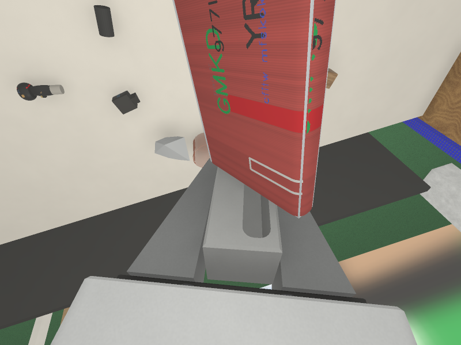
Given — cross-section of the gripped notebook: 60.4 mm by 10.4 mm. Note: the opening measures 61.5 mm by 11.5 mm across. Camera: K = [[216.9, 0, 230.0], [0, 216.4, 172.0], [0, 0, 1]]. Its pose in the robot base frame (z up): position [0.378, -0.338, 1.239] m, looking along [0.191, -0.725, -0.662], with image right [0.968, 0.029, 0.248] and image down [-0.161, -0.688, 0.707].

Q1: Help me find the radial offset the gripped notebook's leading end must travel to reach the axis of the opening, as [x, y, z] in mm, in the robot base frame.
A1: [2.5, -0.2, -2.4]
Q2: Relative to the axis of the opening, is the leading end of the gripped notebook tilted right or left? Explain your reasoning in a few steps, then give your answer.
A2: Leading end at (253, 180)
50 mm back along its center line: (241, 66)
If it were straight, that would be at (264, 67)
The difference has a component of 23.9 px left
At about 3.03 px/mm, that's 23.9 / 3.03 = 7.9 mm
Its rear end leans asin(7.9 / 50) = 9° that way, so its leading end points right
Answer: right
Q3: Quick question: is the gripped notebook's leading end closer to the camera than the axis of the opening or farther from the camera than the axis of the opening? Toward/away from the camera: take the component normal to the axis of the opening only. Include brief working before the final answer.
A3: Leading end at (253, 180), opening at (255, 183)
Gap along the axis ≈ 5.0 mm
Pushed straight in, it lands at (252, 187)
Its miss has a component of 4.6 px closer to the camera
Scale that way ≈ 1.41 px/mm
Offset = 4.6 / 1.41 = 3.3 mm
Answer: closer
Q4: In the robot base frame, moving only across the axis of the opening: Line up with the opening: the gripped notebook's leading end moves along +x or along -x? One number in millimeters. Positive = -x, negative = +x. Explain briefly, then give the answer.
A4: Move right ≈ 1.3 mm, along [0.92, 0.04, 0.40]
Move farther from the camera ≈ 3.3 mm, along [0.40, -0.09, -0.91]
x: 1.3 × 0.92 + 3.3 × 0.4 = 2.5 mm
Answer: -2.5
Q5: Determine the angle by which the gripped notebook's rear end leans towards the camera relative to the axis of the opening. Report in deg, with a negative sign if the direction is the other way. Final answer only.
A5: -3
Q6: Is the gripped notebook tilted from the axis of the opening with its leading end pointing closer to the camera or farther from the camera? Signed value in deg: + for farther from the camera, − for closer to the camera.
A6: -3
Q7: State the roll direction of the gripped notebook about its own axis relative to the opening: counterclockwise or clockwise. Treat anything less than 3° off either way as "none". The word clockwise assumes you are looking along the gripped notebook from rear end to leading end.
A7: counterclockwise
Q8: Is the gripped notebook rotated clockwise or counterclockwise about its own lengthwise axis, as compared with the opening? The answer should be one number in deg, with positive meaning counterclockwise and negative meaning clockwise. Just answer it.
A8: 43
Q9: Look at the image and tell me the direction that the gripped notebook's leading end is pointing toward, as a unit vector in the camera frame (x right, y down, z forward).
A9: [0.14, 0.80, 0.59]
